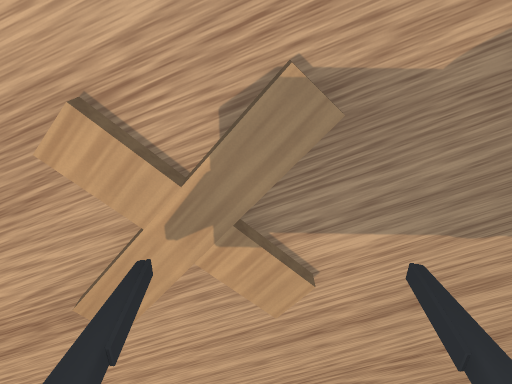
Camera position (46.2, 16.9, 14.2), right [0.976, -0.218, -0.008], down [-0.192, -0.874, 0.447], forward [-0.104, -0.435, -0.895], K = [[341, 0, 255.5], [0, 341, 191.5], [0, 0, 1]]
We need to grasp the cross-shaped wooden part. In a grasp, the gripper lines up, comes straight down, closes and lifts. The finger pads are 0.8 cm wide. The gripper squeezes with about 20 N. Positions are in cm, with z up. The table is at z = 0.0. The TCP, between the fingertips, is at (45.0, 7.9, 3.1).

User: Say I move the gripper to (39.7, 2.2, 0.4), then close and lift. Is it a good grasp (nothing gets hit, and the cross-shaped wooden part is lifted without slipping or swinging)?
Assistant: No.
